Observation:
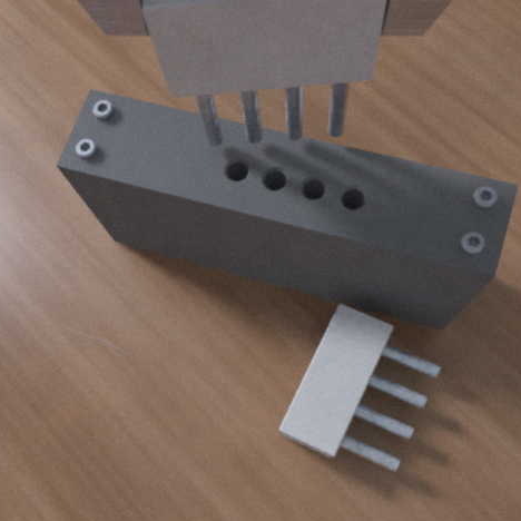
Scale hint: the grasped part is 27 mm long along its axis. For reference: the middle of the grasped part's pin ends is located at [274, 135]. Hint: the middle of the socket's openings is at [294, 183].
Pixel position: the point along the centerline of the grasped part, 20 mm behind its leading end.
[266, 27]
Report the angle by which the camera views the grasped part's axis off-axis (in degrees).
44°
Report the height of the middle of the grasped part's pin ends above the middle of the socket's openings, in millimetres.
1.9 mm
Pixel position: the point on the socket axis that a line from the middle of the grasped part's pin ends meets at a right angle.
[294, 177]
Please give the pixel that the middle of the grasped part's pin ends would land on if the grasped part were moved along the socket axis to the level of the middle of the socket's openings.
[275, 142]
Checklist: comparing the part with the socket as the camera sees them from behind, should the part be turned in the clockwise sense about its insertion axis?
Yes
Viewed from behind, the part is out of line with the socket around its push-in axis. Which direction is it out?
Counterclockwise
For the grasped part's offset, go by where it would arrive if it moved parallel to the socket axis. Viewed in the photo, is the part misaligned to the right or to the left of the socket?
Left
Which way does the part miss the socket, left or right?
left
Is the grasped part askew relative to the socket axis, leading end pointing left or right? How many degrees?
Right, 1°
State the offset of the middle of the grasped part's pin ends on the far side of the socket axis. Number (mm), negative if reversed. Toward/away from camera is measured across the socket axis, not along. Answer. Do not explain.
+9.7
